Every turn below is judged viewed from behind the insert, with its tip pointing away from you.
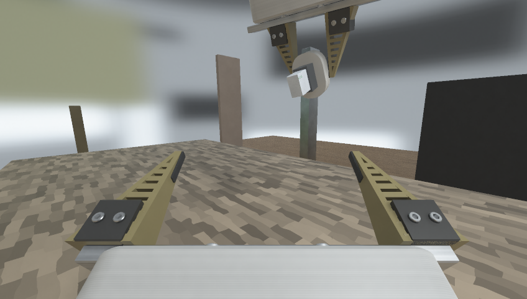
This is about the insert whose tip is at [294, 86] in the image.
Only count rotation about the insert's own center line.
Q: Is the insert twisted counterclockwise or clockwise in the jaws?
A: clockwise
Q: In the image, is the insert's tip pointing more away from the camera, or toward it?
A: toward
